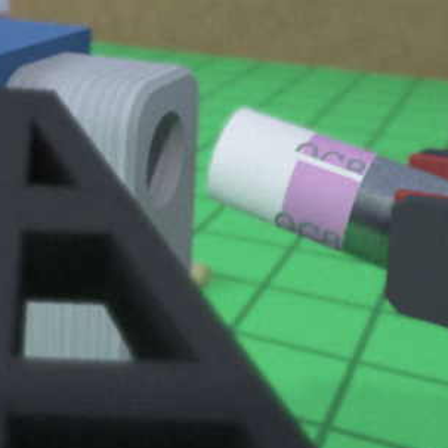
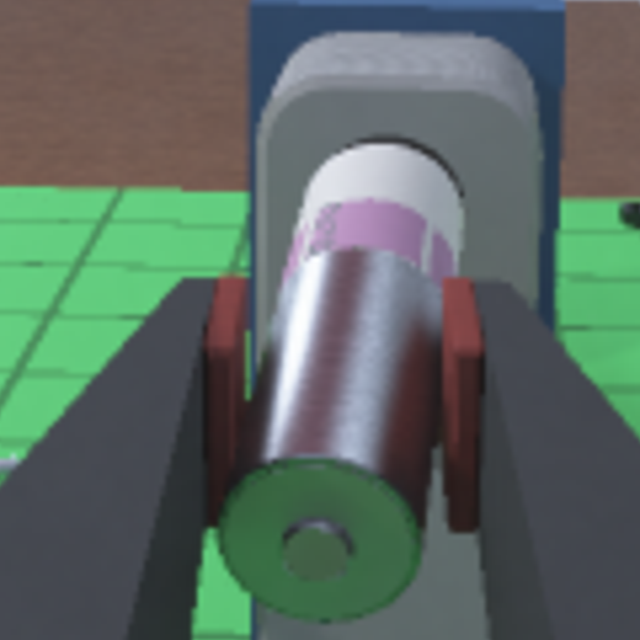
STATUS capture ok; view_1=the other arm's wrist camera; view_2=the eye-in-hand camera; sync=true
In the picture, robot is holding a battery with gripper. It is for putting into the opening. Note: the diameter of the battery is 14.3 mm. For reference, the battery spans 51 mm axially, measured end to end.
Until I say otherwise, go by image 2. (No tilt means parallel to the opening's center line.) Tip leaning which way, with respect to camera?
Toward the camera.

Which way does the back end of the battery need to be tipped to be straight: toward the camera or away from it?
The back end needs to be tipped toward the camera.

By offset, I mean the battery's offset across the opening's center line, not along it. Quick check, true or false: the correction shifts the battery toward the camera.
False

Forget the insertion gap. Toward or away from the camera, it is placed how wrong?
Too much toward the camera
